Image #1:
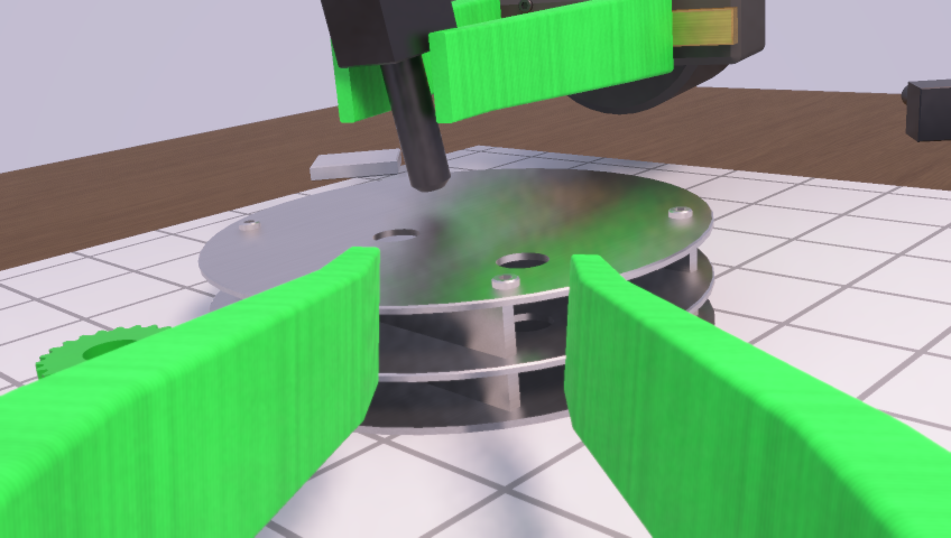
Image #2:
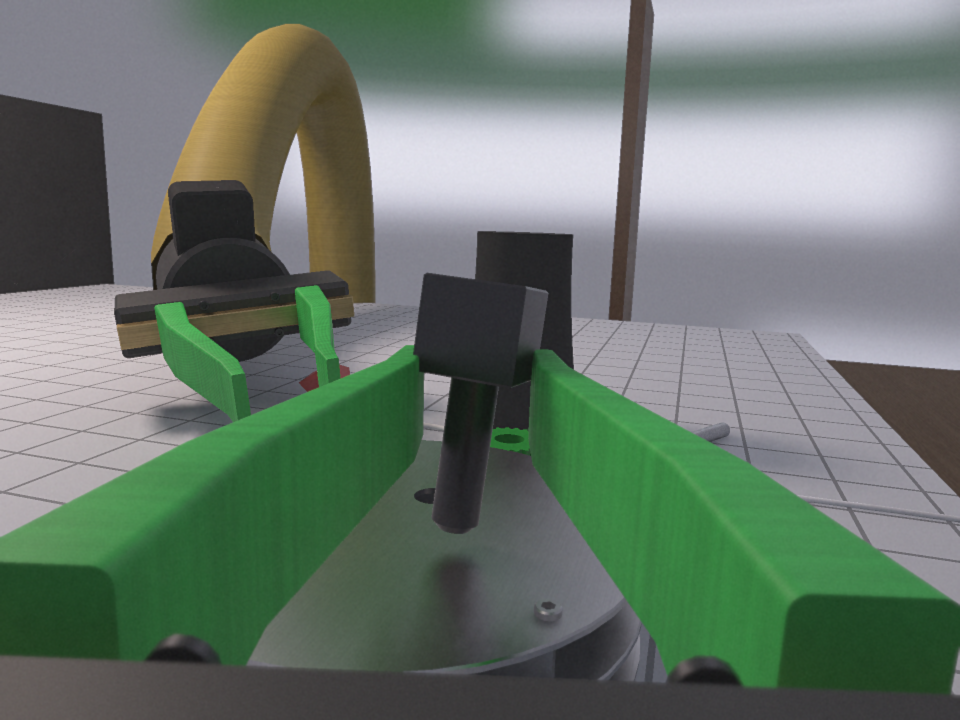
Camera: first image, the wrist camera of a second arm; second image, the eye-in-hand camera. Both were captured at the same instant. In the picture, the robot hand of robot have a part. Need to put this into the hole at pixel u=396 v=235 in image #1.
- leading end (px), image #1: (432, 187)
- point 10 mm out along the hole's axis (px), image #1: (391, 194)
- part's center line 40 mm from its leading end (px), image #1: (394, 35)
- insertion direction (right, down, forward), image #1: [0.08, 0.95, 0.29]
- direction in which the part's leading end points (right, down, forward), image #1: [0.22, 0.92, 0.32]
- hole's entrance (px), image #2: (434, 495)
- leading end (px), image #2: (453, 528)
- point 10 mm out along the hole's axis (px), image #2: (435, 460)
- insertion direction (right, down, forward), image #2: [-0.03, 0.98, 0.20]
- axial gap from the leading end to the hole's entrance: 4.4 mm
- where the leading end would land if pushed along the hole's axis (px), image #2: (453, 546)
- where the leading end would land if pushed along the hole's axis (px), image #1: (434, 204)

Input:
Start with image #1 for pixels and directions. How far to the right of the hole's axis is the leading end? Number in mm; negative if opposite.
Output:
10.2

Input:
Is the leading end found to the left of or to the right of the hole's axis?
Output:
right

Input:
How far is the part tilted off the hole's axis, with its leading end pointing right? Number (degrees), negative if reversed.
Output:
8

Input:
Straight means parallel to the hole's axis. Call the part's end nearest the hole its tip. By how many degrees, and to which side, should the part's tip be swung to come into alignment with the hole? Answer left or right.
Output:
8 degrees, left

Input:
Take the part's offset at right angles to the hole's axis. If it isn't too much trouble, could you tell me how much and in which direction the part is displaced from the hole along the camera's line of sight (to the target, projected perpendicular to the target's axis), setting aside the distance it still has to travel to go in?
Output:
27.9 mm away from the camera

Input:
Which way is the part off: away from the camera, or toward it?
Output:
away

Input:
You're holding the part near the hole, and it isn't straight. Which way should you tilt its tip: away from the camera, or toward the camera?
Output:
toward

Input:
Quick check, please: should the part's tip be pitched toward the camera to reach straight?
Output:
Yes

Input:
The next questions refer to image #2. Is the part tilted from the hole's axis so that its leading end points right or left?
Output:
left

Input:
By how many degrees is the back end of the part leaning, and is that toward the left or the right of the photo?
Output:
7°, toward the right.
